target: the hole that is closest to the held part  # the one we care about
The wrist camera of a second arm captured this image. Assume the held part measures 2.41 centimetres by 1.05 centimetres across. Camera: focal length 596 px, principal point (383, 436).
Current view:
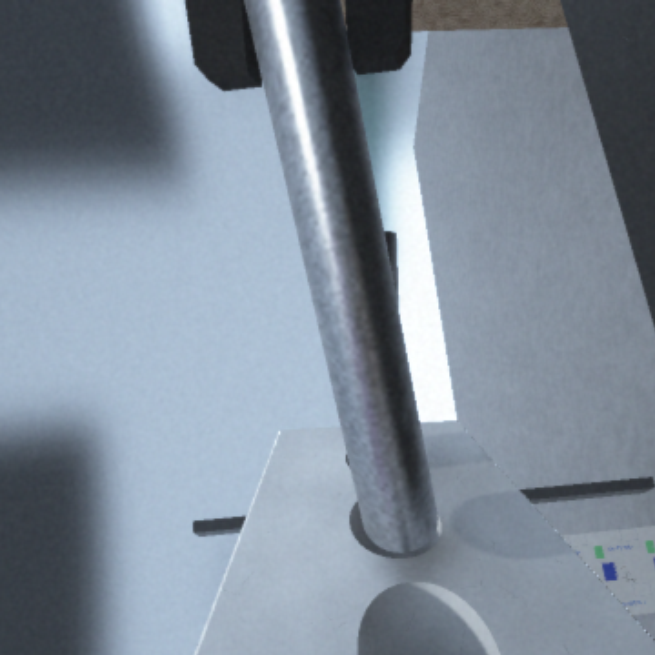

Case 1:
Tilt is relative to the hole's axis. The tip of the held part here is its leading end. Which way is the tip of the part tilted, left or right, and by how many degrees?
Right, 9 degrees
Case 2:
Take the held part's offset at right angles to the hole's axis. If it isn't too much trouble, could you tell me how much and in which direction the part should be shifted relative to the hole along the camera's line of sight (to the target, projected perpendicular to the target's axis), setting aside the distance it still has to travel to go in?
7.3 mm away from the camera
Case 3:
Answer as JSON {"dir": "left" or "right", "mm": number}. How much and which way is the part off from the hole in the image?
{"dir": "right", "mm": 0.7}
